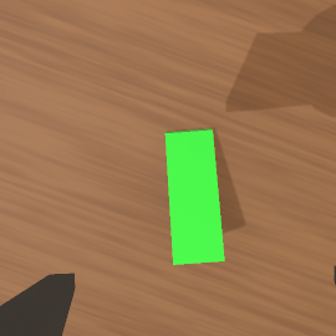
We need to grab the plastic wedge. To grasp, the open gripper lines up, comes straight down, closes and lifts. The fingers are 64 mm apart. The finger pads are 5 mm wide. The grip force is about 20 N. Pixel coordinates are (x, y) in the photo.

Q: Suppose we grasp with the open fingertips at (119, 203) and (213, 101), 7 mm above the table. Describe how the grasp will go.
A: It slips out as the fingers close.
